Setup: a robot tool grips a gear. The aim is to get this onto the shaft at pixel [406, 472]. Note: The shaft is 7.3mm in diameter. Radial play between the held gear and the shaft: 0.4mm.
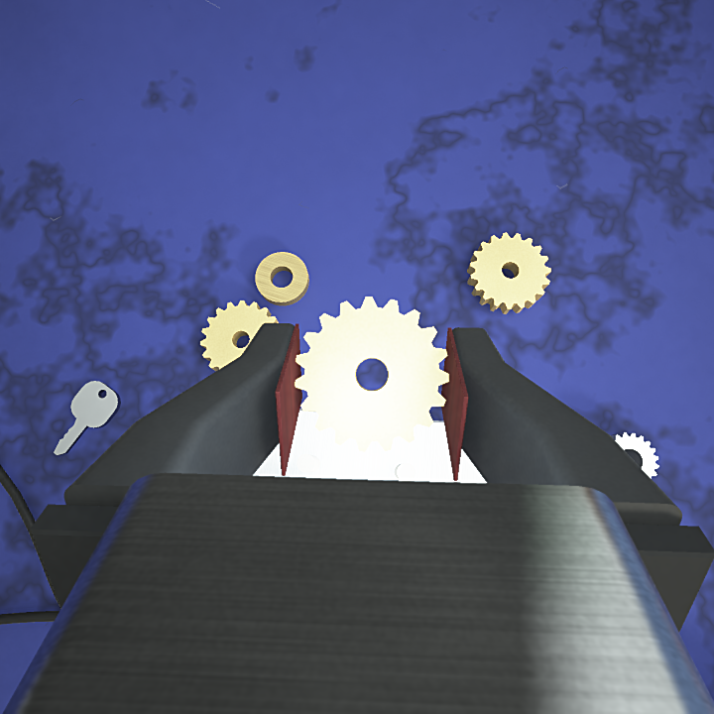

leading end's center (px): (371, 374)
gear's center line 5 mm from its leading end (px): (371, 374)
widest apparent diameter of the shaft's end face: 19 px
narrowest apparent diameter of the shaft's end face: 18 px
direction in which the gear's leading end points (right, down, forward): [0.03, 0.02, 1.00]
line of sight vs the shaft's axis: 4°
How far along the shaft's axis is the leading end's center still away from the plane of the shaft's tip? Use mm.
Unclear when looking along the axis: about 78 to 102 mm. A side view would help.
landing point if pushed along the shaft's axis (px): (370, 409)
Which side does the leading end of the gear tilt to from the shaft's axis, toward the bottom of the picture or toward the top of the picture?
up
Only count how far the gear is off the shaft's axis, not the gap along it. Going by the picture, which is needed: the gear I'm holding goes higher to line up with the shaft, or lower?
lower
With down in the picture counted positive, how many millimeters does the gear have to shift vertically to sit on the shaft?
25.1 mm
